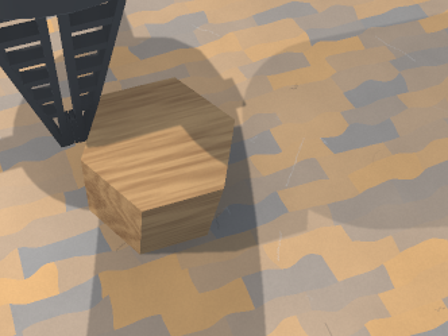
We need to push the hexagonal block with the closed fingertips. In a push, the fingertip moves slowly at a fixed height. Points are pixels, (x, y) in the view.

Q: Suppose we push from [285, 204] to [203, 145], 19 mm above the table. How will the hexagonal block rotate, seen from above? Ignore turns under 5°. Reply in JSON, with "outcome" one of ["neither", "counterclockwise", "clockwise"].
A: {"outcome": "counterclockwise"}

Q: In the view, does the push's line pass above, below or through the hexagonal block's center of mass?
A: Above it

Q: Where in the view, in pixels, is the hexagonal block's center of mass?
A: [156, 168]

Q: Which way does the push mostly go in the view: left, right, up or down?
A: left
